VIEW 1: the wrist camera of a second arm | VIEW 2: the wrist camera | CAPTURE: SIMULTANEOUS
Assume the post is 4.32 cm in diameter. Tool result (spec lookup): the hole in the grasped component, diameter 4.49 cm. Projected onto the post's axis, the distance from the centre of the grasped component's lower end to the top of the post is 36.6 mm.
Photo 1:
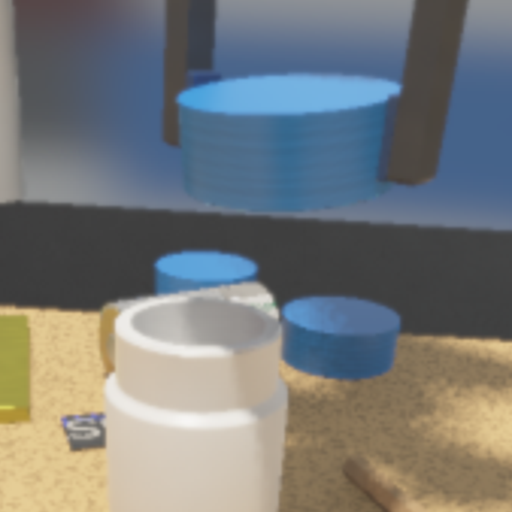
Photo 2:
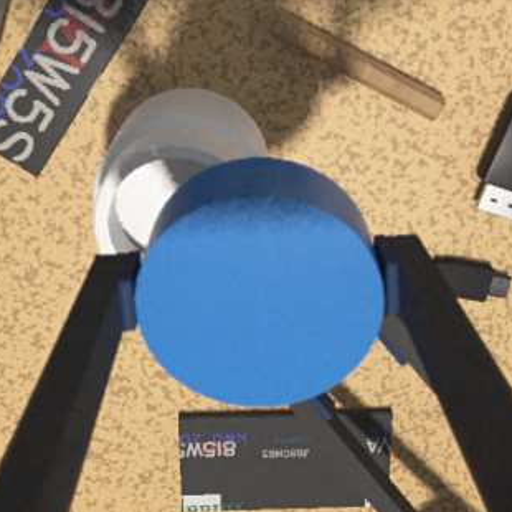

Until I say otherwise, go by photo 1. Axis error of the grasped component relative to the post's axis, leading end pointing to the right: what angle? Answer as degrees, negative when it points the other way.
4.9
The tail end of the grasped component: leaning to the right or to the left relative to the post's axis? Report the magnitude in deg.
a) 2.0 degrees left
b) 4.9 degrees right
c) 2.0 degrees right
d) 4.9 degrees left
d
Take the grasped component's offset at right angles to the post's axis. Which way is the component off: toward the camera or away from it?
Toward the camera, 8 mm.
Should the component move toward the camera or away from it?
away
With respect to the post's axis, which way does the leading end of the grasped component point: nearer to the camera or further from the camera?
Further
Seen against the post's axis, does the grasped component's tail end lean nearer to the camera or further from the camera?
Nearer
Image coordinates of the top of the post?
[198, 322]
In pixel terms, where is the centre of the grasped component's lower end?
[288, 181]
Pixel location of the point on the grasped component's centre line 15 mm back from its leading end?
[288, 109]
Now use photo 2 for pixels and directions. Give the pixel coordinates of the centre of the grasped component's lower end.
[260, 260]
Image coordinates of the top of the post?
[177, 224]
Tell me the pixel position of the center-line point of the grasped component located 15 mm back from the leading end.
[259, 298]
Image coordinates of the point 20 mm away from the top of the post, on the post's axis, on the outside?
[170, 255]
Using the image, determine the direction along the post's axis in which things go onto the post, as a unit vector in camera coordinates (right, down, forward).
[-0.04, -0.30, 0.95]
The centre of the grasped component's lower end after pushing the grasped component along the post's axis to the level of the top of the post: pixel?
[257, 203]
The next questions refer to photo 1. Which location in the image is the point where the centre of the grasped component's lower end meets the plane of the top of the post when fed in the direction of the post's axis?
[276, 336]
